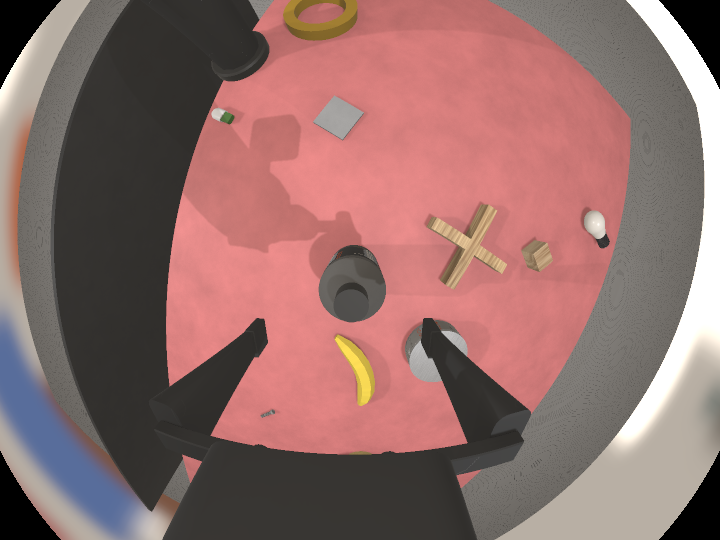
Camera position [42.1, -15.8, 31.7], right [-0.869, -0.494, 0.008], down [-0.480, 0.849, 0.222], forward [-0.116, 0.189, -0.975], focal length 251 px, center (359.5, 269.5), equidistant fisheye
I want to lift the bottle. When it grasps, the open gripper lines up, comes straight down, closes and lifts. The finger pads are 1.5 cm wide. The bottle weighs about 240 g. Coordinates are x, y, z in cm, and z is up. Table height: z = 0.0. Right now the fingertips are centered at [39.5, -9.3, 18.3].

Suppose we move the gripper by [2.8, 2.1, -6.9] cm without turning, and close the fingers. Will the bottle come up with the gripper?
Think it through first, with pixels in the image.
Open fingertips: [257, 299] and [362, 300]
Their height above the table: 11.4 cm
Way in: a finger hits the bottle at [368, 303].
Answer: No.

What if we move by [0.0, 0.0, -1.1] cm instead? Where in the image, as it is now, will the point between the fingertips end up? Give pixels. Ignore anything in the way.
[343, 325]

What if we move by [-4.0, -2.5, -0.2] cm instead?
[419, 326]

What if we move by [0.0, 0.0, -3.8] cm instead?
[345, 309]

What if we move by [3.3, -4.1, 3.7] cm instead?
[314, 258]
